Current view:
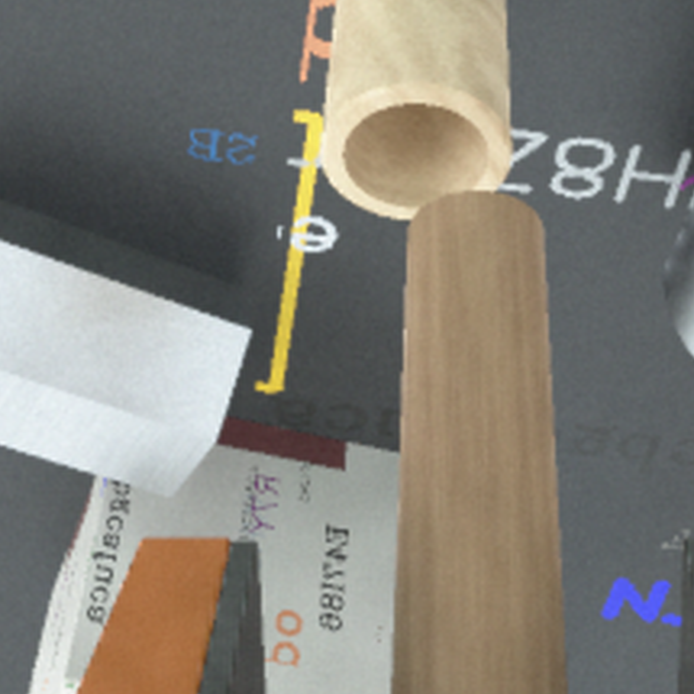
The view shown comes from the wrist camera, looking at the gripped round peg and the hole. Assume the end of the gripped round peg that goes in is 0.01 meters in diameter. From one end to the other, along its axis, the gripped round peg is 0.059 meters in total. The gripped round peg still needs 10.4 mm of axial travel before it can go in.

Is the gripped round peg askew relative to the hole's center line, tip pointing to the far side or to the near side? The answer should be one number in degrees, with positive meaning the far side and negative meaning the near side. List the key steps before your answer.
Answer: If it were straight, the gripped round peg would be seen about 48° from end-on
It's seen about 53° from end-on
Its back end leans 53 - 48 = 5° to the far side, so its tip points to the near side
=> -5
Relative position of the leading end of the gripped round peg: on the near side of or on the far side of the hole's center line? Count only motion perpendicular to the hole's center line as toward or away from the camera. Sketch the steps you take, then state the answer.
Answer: Tip at (475, 234), hole at (416, 157)
Gap along the axis ≈ 10.4 mm
Pushed straight in, it lands at (474, 133)
Its miss has a component of 23.9 px to the near side
Scale that way ≈ 8.95 px/mm
Offset = 23.9 / 8.95 = 2.7 mm
=> Near side
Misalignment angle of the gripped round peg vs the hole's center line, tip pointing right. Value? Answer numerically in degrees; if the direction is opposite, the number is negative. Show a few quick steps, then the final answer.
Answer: Tip at (475, 234)
20 mm back along its center line: (477, 494)
If it were straight, that would be at (478, 481)
The difference has a component of 0.6 px left
At about 15.93 px/mm, that's 0.6 / 15.93 = 0.0 mm
Its back end leans asin(0.0 / 20) = 0° that way
=> 0
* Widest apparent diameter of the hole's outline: 146 px
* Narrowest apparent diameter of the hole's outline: 104 px
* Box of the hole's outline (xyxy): [343, 103, 488, 207]
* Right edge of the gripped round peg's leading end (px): (543, 234)
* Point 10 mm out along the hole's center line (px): (412, 254)
